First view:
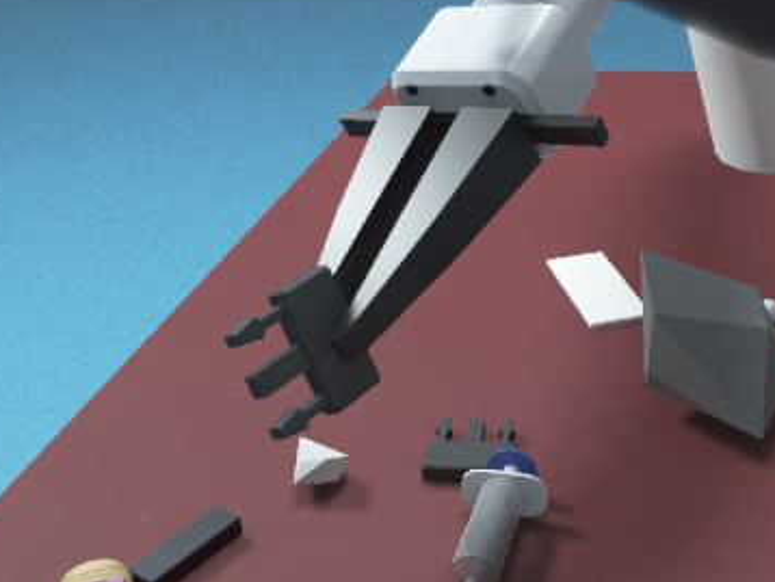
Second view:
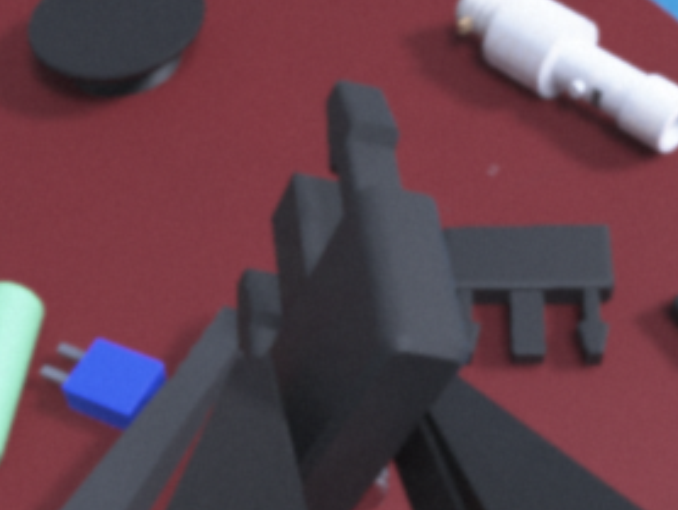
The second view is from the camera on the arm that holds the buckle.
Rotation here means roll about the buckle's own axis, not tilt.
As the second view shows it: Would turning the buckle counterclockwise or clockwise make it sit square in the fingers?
counterclockwise
